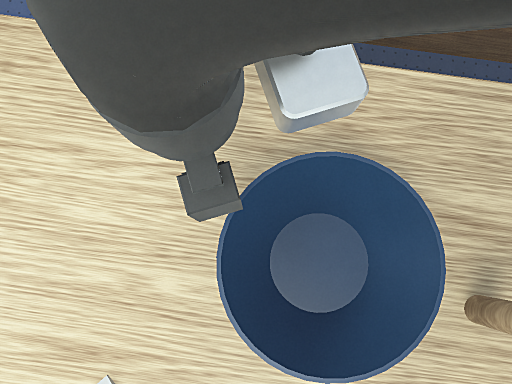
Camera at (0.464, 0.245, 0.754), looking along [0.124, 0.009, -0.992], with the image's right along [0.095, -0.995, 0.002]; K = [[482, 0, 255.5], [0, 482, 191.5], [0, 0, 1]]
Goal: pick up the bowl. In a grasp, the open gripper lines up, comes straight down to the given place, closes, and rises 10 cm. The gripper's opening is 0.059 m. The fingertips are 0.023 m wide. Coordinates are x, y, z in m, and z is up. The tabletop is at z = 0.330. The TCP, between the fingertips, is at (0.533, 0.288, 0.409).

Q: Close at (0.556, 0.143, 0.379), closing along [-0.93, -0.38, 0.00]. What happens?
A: A finger hits the bowl on the way in.
